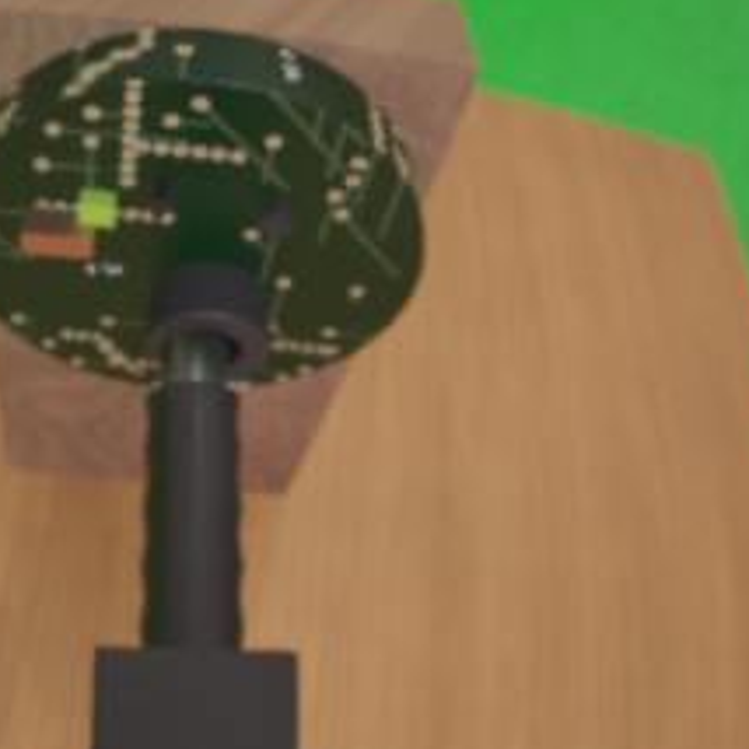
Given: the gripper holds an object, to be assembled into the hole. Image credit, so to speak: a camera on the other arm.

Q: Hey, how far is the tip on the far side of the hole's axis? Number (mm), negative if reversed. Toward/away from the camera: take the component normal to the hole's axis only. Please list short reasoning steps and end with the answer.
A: Tip at x=192, y=348, hole at x=207, y=351
Gap along the axis ≈ 2.8 mm
Pushed straight in, it lands at x=193, y=331
Its miss has a component of 19.0 px toward the camera
Scale that way ≈ 4.04 px/mm
Offset = 19.0 / 4.04 = 4.7 mm
Answer: -4.7
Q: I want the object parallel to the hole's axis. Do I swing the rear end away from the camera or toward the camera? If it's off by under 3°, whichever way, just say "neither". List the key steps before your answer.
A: If it were straight, the object would be seen about 56° from end-on
It's seen about 61° from end-on
Its rear end leans 61 - 56 = 5° away from the camera, so its tip points toward the camera
Answer: Toward
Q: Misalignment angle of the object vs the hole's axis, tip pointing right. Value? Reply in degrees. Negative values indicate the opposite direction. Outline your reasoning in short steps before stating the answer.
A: Tip at x=192, y=348
50 mm back along its center line: x=190, y=723
If it were straight, that would be at x=167, y=717
The difference has a component of 23.1 px right
At about 8.69 px/mm, that's 23.1 / 8.69 = 2.7 mm
Its rear end leans asin(2.7 / 50) = 3° that way, so its tip points left
Answer: -3
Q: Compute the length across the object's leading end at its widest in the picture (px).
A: 64
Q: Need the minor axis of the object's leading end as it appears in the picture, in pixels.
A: 31
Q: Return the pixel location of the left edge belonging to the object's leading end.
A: x=160, y=347
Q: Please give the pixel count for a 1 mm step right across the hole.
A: 7.0
